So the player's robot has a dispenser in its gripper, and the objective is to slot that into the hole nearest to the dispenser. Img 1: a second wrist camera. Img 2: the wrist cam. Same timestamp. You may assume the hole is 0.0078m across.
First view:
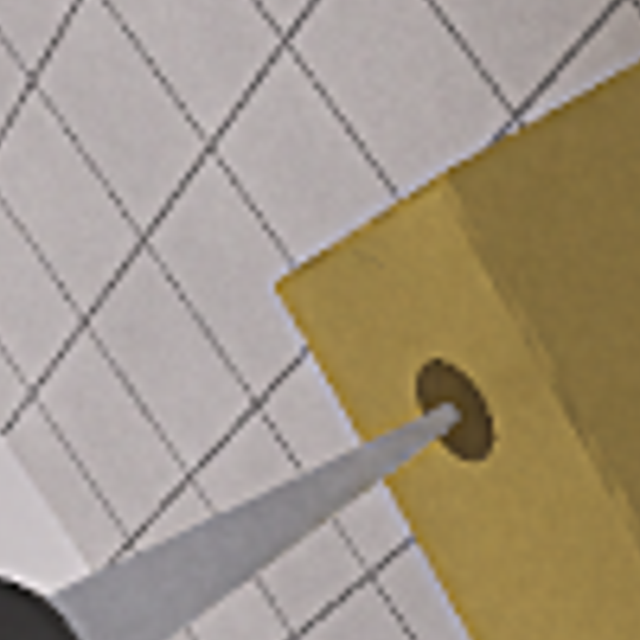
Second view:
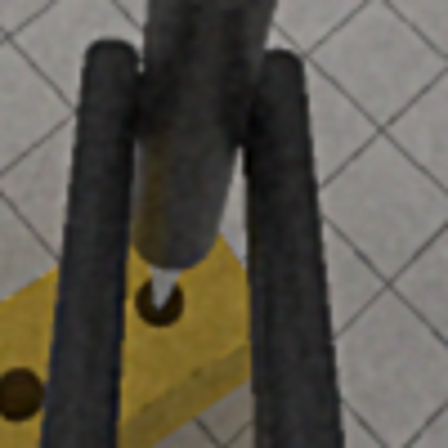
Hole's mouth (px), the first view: (454, 411)
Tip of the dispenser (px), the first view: (451, 413)
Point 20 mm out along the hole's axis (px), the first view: (235, 545)
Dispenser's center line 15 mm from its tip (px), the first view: (288, 513)
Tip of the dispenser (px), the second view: (159, 301)
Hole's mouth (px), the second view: (159, 302)
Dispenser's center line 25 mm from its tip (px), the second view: (168, 250)
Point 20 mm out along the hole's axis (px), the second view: (166, 262)
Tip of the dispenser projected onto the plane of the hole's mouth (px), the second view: (159, 302)
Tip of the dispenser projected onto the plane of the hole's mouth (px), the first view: (454, 411)

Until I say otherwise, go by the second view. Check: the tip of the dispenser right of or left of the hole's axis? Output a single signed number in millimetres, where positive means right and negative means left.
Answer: 0.0

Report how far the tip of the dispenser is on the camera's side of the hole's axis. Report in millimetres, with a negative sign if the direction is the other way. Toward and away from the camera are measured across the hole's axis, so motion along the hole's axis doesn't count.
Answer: 0.0
